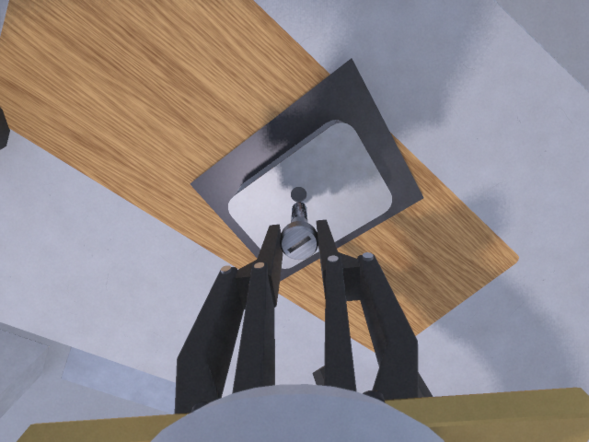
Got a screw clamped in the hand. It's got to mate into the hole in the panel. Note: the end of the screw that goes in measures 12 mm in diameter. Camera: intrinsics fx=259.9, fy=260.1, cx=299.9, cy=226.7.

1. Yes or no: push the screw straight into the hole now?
No. Move the screw 0.1 cm left and 0.6 cm towards the camera. Then push it straight in.

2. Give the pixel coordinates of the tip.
[299, 208]

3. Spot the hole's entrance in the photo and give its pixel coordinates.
[298, 194]

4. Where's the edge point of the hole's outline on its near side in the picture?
[298, 186]

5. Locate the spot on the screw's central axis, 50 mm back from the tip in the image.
[299, 238]

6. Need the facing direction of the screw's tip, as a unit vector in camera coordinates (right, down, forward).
[0.00, -0.43, 0.90]

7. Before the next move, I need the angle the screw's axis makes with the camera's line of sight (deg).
21 degrees

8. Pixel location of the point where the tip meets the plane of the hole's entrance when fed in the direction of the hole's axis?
[299, 201]
